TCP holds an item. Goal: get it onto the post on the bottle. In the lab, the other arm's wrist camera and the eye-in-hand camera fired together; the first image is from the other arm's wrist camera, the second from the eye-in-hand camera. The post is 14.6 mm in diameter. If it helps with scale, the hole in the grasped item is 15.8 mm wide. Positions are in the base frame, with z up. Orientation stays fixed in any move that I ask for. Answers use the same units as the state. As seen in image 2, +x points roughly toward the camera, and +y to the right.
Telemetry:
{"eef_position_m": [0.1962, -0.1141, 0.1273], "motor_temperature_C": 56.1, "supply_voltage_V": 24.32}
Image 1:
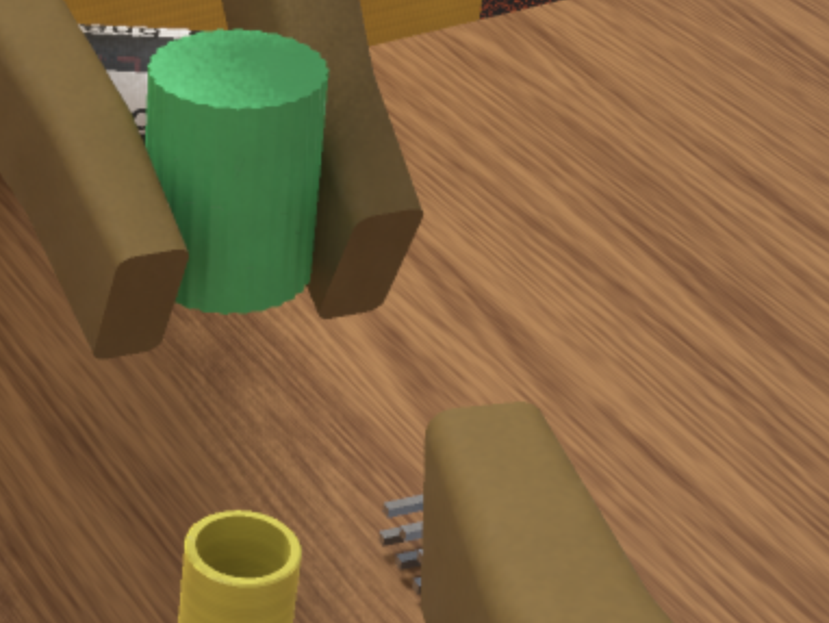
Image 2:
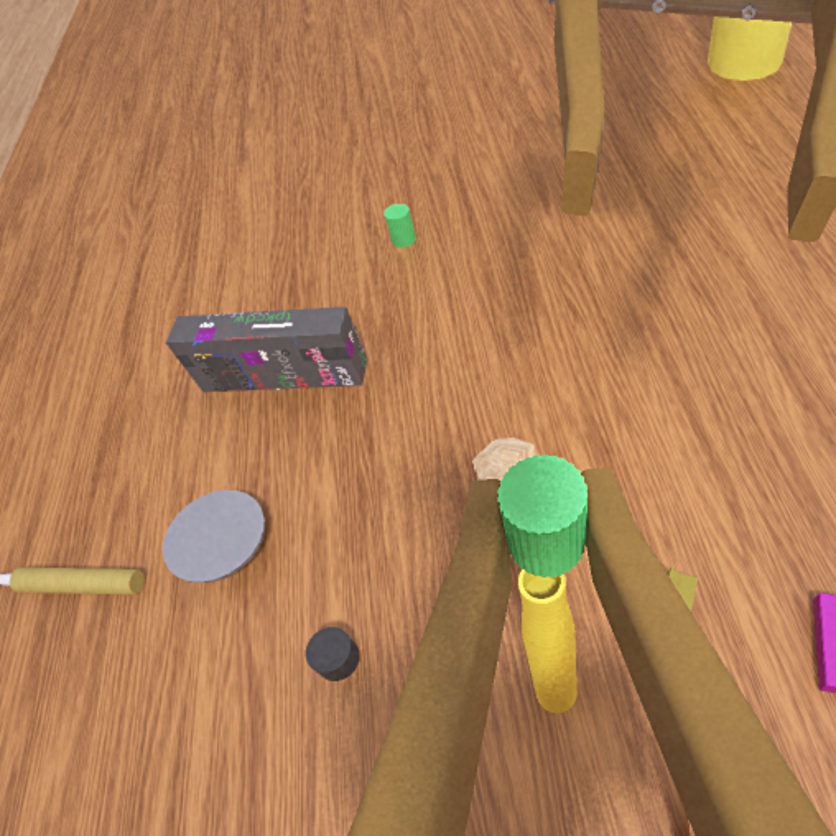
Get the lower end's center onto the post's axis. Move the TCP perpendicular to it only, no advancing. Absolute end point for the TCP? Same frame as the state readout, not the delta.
[0.1898, -0.1164, 0.1273]
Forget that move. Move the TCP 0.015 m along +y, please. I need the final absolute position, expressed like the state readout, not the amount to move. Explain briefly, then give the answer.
Now at [0.1962, -0.1141, 0.1273]
Move by [0.0000, 0.0150, 0.0000]
x: 0.1962 + 0.0000 = 0.1962
y: -0.1141 + 0.0150 = -0.0991
z: 0.1273 + 0.0000 = 0.1273
So: [0.1962, -0.0991, 0.1273]
